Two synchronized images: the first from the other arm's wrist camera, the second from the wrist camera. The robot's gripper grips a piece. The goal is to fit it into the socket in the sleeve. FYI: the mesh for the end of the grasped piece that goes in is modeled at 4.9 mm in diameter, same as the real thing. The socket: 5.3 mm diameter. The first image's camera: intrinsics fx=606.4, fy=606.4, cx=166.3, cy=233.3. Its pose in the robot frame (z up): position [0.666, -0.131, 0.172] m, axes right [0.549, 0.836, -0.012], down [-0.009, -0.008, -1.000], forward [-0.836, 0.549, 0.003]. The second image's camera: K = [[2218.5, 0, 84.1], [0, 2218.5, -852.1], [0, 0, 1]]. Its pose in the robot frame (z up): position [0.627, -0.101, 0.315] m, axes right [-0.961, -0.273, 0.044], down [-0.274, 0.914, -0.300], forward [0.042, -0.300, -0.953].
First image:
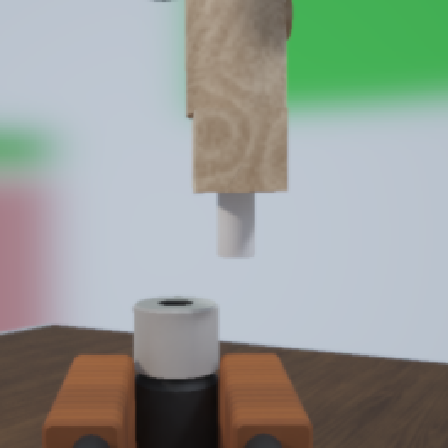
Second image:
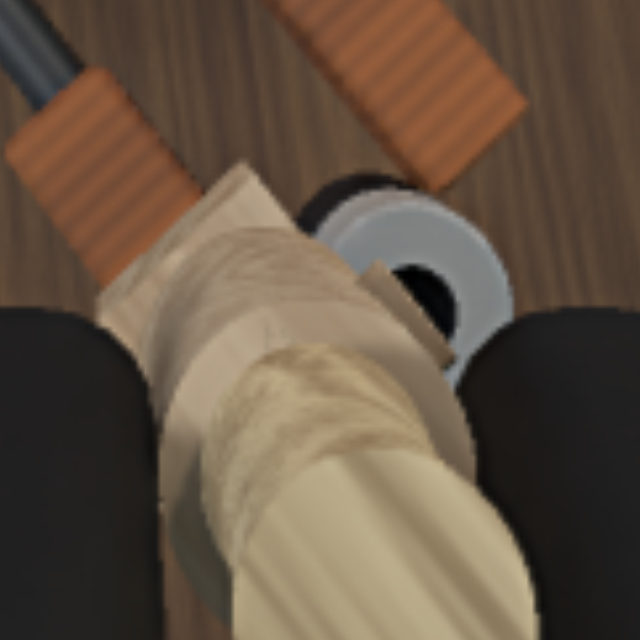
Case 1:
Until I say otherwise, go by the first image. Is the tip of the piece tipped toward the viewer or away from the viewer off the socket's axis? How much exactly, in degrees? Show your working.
If it were straight, the piece would be seen about 84° from end-on
It's seen about 84° from end-on
Its tail end leans 84 - 84 = 0°
Answer: 0°

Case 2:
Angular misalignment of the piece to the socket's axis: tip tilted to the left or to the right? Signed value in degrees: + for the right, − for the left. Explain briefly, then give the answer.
Tip at x=236, y=256
30 mm back along its center line: x=235, y=23
If it were straight, that would be at x=235, y=23
The difference has a component of 0.0 px to the left
At about 7.82 px/mm, that's 0.0 / 7.82 = 0.0 mm
Its tail end leans asin(0.0 / 30) = 0° that way
Answer: 0

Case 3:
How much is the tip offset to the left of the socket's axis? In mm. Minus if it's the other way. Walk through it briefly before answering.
Tip at x=236, y=256, socket at x=175, y=302
Gap along the axis ≈ 7.6 mm
Pushed straight in, it lands at x=236, y=313
Its miss has a component of 60.2 px to the right
Scale that way ≈ 7.2 px/mm
Offset = 60.2 / 7.2 = 8.4 mm
Answer: -8.4

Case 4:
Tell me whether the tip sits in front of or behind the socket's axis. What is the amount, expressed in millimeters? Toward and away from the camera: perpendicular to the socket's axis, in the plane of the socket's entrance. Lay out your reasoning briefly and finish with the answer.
Tip at x=236, y=256, socket at x=175, y=302
Gap along the axis ≈ 7.6 mm
Pushed straight in, it lands at x=236, y=313
Its miss has a component of 10.1 px toward the viewer
Scale that way ≈ 1.33 px/mm
Offset = 10.1 / 1.33 = 7.6 mm
Answer: In front, 7.6 mm
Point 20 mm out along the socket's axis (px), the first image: x=174, y=165
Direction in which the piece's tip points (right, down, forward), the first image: [0.01, 1.00, 0.06]
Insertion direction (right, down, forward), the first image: [0.01, 1.00, 0.06]
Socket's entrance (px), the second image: x=415, y=312
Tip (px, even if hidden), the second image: x=242, y=312
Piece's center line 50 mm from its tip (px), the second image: x=330, y=502
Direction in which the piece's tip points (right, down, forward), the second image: [0.00, 0.35, 0.94]
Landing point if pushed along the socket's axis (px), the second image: x=234, y=295
